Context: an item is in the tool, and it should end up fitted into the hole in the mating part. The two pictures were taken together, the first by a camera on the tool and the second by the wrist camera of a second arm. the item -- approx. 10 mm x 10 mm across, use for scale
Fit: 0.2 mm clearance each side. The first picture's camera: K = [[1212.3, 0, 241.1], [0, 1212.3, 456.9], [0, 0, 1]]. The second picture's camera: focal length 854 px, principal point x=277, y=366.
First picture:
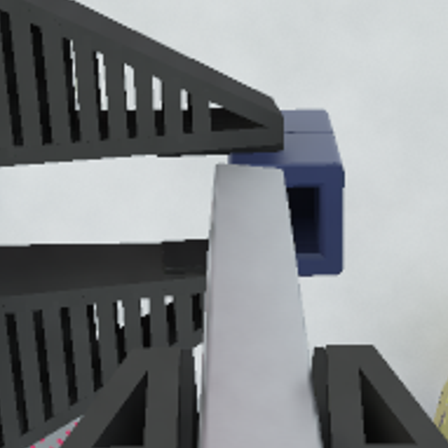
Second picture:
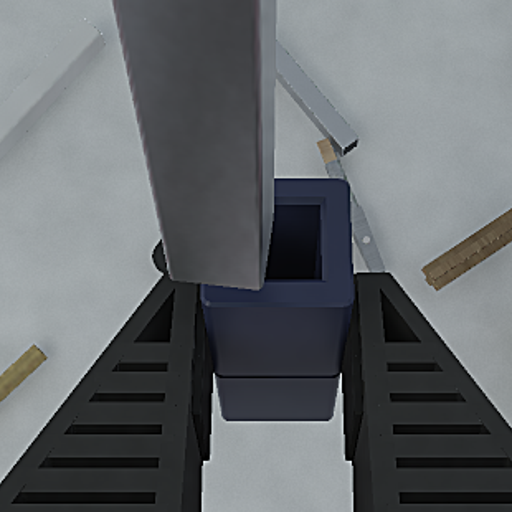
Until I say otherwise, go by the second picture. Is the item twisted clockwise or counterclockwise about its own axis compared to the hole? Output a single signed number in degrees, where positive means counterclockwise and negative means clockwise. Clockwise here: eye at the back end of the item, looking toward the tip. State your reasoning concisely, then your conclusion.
Across its tip, its midline runs from x=176, y=239 to x=268, y=249
Matched to the hole, that would run from x=175, y=244 to x=269, y=244
So it's rolled about 7° clockwise
Final answer: -7

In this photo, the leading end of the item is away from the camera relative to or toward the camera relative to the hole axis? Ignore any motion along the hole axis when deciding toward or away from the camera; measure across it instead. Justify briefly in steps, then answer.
The second picture: tip at x=222, y=244, hole at x=277, y=238
The first picture: tip at x=246, y=200, hole at x=286, y=222
Let g be the gap along the axis, d the offset away from the second picture's camera, and s the offset to the right in the second picture
s ≈ -6.2 mm
In the second picture it looks -0.6 mm out along the axis: 0.52 g + 0.85 d + 0.05 s = -0.6
In the first picture it looks -5.4 mm across the axis (right is positive): 1.0 d - 0.02 s = -5.4
Solving: g = 8.5 mm, d = -5.5 mm
Final answer: toward

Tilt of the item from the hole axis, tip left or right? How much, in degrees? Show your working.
Tip at x=222, y=244
30 mm back along its center line: x=203, y=30
If it were straight, that would be at x=198, y=33
The difference has a component of 4.9 px right
At about 13.44 px/mm, that's 4.9 / 13.44 = 0.4 mm
Its back end leans asin(0.4 / 30) = 1° that way, so its tip points left
Final answer: left, 1°
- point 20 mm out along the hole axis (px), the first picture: x=289, y=263
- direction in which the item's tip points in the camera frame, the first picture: [-0.01, -0.47, 0.88]
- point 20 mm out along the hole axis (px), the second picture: x=277, y=129
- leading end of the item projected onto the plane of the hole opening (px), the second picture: x=226, y=282
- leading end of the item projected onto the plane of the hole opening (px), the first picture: x=246, y=185

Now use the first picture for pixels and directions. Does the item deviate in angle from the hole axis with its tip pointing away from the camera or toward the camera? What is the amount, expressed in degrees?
toward, 1°
